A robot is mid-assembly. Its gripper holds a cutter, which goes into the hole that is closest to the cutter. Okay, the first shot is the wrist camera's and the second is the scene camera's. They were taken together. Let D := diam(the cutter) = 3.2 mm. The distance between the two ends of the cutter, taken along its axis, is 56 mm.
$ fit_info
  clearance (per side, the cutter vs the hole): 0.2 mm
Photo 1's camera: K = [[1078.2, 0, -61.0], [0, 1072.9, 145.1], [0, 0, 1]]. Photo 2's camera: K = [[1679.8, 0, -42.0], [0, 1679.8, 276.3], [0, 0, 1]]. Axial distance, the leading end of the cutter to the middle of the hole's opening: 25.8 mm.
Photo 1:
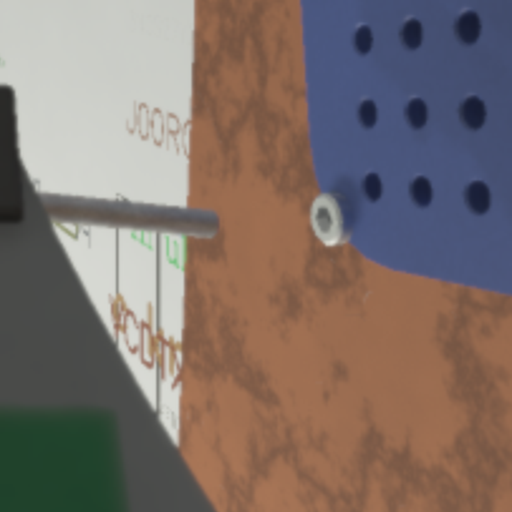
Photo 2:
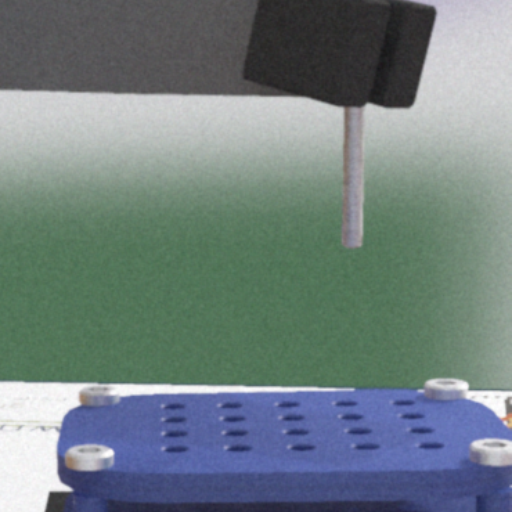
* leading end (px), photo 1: (213, 224)
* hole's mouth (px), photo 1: (420, 191)
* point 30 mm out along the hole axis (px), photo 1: (185, 217)
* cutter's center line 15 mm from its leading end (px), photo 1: (89, 211)
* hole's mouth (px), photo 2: (344, 403)
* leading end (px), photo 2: (351, 245)
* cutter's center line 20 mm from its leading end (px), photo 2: (354, 125)
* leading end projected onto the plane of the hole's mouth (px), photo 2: (353, 401)
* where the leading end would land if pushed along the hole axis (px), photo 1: (412, 201)
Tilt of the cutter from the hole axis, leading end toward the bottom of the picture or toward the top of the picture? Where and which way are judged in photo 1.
down
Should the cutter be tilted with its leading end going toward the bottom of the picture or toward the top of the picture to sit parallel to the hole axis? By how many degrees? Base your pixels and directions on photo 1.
up, 11 deg
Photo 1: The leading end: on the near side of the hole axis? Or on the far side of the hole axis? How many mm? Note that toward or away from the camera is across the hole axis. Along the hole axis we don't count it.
far side, 2 mm
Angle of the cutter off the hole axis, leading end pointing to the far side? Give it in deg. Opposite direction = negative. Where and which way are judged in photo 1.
1
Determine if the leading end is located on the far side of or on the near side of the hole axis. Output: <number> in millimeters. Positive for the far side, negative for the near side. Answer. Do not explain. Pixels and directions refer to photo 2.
2
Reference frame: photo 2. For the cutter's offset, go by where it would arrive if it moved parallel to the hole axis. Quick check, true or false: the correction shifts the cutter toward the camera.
True
